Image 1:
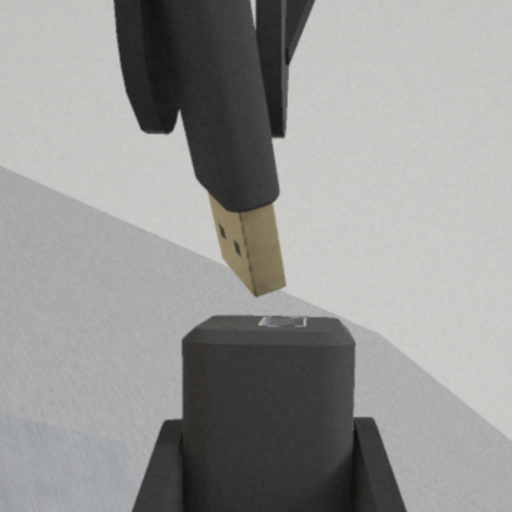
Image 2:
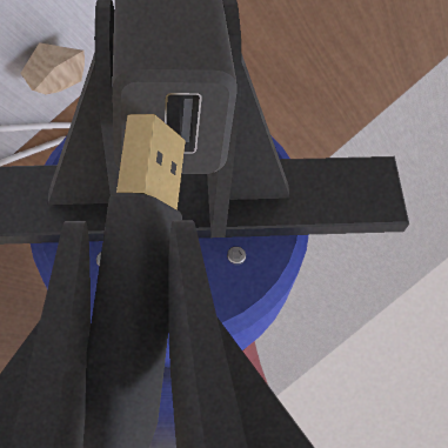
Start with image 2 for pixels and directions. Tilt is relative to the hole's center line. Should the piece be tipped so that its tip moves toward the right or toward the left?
Its tip should move toward the left.

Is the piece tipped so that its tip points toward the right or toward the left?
Its tip points toward the right.

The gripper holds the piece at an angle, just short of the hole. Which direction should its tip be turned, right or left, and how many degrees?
Left, 10 degrees

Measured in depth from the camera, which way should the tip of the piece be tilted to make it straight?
Away from the camera

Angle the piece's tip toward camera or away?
away

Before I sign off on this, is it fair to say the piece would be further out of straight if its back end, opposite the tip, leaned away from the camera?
Yes

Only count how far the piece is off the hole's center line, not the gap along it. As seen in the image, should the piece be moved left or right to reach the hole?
Right

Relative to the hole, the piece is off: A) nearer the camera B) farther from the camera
A

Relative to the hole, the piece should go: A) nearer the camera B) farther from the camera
B

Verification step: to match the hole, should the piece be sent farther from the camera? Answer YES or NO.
YES
